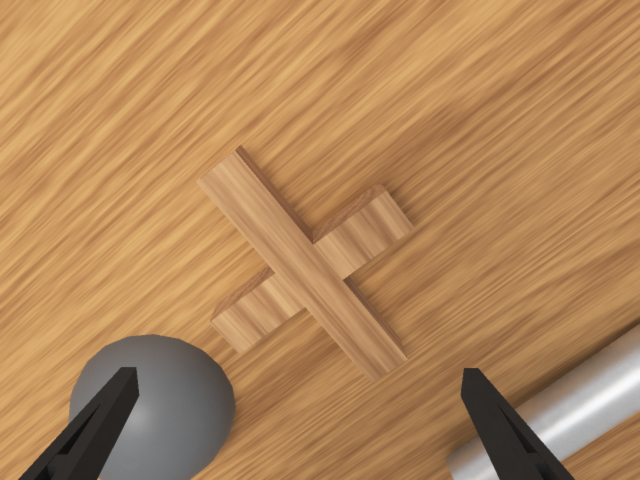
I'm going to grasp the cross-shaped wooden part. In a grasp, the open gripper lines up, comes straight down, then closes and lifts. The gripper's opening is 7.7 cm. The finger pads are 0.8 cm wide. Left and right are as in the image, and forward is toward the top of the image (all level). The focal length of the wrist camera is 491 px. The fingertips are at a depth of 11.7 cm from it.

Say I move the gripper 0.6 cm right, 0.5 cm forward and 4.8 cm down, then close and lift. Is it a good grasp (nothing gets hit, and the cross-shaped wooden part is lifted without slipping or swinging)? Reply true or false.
false

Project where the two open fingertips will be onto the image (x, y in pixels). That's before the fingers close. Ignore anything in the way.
[203, 280] and [437, 282]
